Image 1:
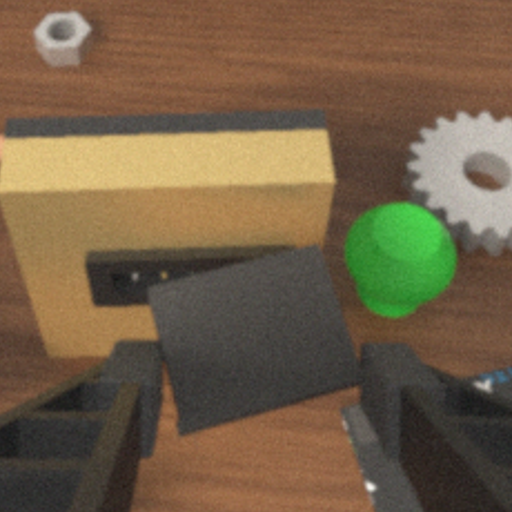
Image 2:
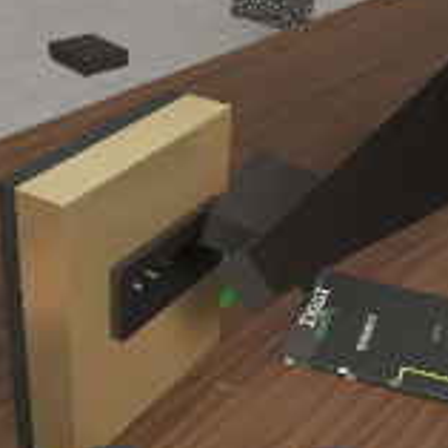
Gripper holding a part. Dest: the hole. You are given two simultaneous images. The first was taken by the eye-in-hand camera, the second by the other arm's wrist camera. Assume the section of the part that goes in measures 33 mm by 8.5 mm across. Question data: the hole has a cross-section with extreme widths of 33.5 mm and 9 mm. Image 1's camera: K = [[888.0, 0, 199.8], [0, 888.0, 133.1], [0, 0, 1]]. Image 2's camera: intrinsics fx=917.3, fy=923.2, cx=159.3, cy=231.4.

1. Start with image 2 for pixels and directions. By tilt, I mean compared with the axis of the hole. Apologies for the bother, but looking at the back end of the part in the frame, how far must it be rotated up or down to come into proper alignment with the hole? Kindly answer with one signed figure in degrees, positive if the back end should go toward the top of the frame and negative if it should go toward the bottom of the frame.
+5°
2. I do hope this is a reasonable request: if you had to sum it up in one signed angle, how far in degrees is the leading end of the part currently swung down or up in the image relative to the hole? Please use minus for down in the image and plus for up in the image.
+5°
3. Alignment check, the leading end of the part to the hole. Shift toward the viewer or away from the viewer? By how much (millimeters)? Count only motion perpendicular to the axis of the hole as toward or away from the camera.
Away, 4.4 mm
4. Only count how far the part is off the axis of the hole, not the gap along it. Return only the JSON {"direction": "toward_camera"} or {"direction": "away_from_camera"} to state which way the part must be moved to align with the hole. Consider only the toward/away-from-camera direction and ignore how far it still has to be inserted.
{"direction": "away_from_camera"}
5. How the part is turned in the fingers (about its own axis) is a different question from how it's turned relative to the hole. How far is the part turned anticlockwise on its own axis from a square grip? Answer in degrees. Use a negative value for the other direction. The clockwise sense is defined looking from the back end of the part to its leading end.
-3
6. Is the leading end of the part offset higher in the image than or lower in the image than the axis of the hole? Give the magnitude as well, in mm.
Higher, 20.2 mm
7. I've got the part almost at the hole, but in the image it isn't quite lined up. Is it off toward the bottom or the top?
top
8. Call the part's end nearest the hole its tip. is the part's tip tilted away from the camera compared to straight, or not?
no
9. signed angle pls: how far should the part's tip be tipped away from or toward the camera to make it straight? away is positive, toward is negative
+20°
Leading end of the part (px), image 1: (232, 270)
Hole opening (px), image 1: (192, 282)
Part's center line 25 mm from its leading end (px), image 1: (271, 402)
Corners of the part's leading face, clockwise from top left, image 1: (146, 286), (318, 242), (311, 255), (147, 298)
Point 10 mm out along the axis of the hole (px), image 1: (193, 325)
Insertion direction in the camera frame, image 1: [-0.03, -0.77, 0.63]
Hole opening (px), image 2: (175, 266)
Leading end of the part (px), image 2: (227, 192)
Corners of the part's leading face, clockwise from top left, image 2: (253, 146), (243, 175), (199, 242), (209, 211)
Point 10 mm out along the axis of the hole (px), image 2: (211, 280)
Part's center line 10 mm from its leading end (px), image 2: (268, 209)
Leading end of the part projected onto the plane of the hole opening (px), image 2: (195, 182)
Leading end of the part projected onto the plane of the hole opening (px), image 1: (229, 231)
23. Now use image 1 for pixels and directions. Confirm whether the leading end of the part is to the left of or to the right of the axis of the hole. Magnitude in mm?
Right, 8.1 mm
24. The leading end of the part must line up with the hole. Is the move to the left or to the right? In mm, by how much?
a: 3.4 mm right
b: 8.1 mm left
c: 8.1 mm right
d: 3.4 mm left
b
